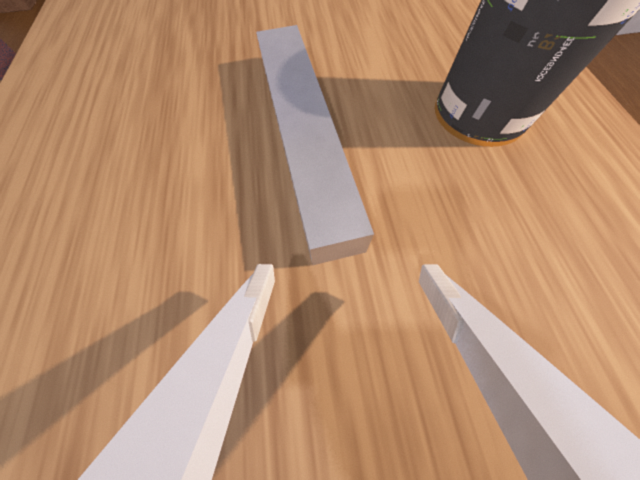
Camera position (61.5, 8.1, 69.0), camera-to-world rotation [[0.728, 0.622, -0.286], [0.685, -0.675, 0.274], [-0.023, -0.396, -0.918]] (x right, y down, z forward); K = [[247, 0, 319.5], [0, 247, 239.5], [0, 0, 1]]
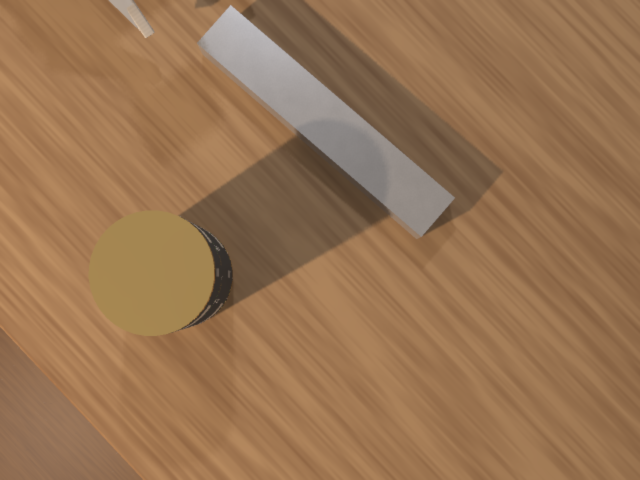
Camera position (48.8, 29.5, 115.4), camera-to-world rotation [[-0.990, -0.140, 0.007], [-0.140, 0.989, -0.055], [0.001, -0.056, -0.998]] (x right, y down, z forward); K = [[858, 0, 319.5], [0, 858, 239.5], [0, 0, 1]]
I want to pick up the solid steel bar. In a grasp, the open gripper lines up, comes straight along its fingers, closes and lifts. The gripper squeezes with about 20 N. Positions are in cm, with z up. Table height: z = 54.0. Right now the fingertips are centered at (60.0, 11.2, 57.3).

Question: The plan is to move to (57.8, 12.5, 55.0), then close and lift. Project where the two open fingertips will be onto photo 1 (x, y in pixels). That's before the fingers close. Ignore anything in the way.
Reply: (272, 244) and (388, 244)

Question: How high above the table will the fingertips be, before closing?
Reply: 1.0 cm

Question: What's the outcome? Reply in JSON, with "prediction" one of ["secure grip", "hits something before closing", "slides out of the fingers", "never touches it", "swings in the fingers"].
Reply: {"prediction": "swings in the fingers"}

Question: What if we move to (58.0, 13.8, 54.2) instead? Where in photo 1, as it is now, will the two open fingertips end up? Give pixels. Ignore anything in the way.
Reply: (292, 237) and (401, 237)

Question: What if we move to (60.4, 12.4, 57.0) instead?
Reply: (297, 262) and (438, 263)

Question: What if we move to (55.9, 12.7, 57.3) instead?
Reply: (243, 205) and (372, 204)
